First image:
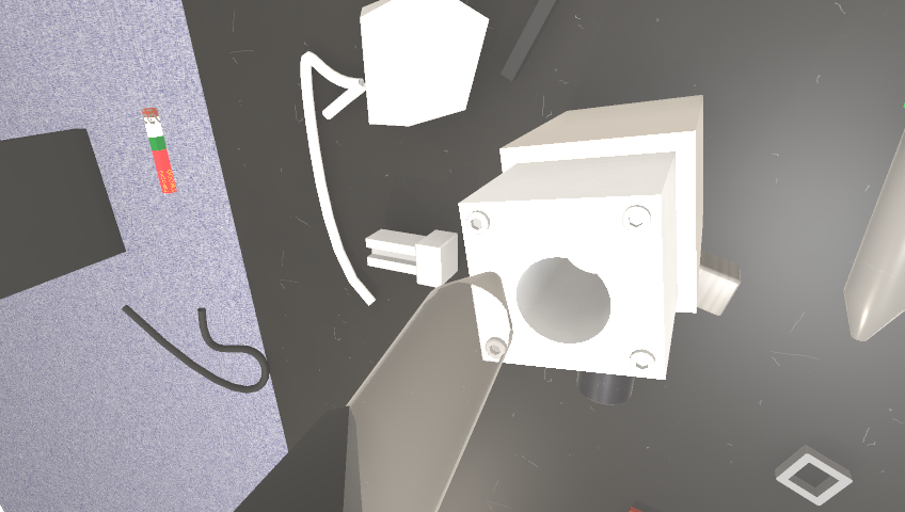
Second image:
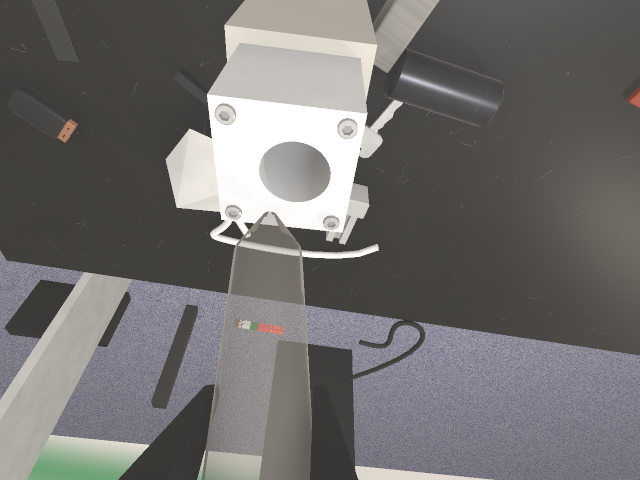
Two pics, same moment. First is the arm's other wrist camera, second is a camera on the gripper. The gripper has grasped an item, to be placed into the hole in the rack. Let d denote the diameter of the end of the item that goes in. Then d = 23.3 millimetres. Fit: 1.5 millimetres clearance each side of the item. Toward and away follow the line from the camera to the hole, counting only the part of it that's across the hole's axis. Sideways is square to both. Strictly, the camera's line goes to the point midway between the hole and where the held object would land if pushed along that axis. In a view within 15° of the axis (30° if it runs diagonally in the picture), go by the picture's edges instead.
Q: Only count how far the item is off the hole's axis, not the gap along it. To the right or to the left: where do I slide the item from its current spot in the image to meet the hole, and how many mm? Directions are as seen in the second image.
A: To the right, 6.2 mm
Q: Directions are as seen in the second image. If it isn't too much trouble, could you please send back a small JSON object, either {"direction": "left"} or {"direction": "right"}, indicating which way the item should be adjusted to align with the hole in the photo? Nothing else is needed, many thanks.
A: {"direction": "right"}
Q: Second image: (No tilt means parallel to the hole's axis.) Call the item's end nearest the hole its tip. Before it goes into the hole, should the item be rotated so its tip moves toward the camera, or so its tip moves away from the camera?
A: It should be rotated so its tip moves toward the camera.
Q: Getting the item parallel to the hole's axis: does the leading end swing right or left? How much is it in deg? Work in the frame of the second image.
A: Right, 6°
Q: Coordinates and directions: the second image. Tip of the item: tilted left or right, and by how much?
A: Left by 6°
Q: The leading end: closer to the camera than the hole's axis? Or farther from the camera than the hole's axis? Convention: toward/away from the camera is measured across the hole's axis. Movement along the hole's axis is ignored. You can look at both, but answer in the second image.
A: Farther
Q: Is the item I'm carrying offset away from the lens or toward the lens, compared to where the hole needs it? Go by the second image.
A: It's offset away from the lens.
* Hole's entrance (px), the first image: [561, 301]
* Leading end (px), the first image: [491, 280]
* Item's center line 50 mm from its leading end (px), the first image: [418, 406]
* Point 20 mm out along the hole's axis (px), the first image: [541, 337]
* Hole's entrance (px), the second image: [294, 173]
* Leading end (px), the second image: [269, 217]
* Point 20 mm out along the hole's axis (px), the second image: [289, 209]
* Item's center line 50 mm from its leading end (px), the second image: [265, 326]
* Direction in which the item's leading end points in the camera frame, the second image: [-0.08, -0.67, 0.74]
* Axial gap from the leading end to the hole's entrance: 5.5 mm
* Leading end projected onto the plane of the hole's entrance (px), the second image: [271, 208]
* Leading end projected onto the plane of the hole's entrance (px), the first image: [498, 272]
